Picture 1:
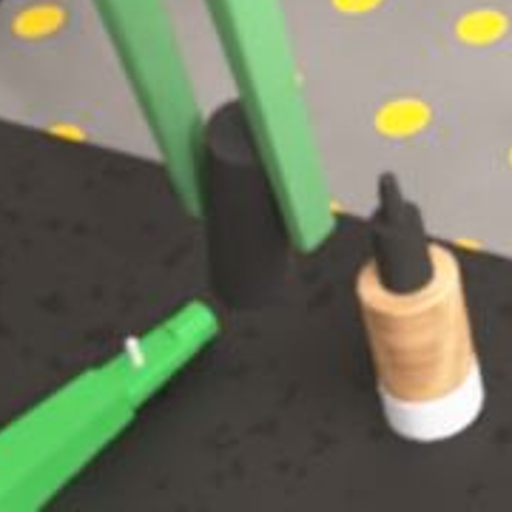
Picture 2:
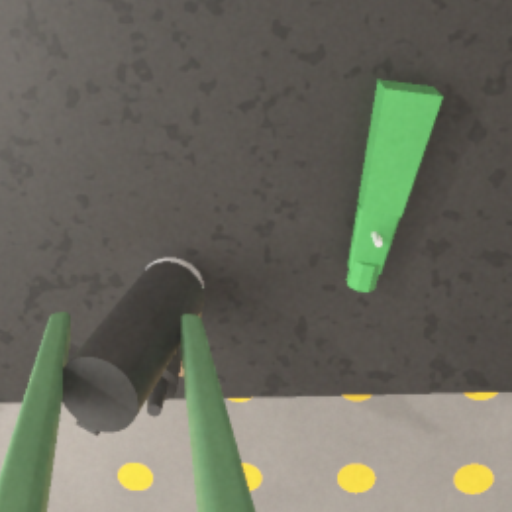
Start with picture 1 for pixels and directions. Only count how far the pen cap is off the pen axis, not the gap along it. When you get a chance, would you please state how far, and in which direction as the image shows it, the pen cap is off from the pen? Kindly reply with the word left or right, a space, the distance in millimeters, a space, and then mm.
left 26 mm

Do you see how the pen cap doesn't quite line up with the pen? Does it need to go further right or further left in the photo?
It needs to go further right.

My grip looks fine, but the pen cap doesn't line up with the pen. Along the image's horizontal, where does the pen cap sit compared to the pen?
To the left of it.

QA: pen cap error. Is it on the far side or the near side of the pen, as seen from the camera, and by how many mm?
Near side, 18 mm

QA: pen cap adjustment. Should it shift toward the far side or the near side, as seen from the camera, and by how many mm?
Far side, 18 mm

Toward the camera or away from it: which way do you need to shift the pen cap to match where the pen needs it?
Away

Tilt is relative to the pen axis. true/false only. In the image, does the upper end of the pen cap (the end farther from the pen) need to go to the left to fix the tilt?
true

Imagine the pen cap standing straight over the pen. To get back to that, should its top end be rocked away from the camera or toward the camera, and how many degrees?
Away from the camera, 12 degrees.

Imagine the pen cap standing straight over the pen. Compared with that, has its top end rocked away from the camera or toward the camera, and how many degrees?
Toward the camera, 12 degrees.
